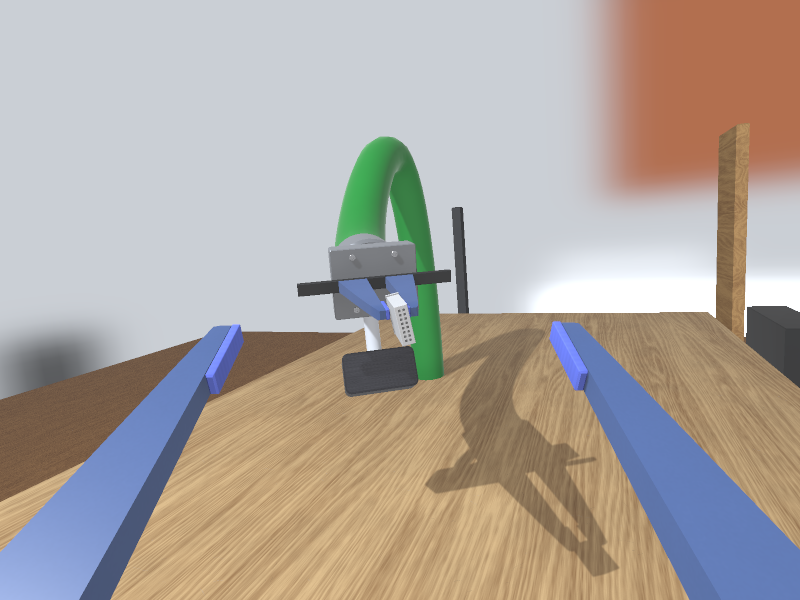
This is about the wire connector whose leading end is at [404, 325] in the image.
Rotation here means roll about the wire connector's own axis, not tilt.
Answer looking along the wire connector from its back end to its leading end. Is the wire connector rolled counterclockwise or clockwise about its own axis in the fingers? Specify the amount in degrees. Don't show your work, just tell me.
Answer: clockwise, 9.3 degrees
